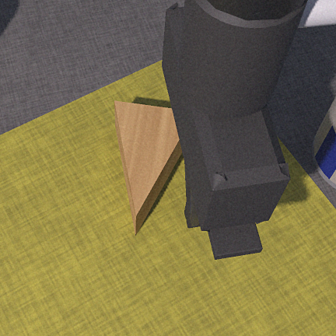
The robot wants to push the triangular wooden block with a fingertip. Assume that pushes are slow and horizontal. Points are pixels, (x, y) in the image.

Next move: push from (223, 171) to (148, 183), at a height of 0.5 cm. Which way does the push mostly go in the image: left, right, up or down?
left

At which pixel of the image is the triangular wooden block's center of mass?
(148, 152)

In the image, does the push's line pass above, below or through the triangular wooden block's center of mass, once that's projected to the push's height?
Below it

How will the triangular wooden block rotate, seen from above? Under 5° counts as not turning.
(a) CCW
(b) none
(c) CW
c
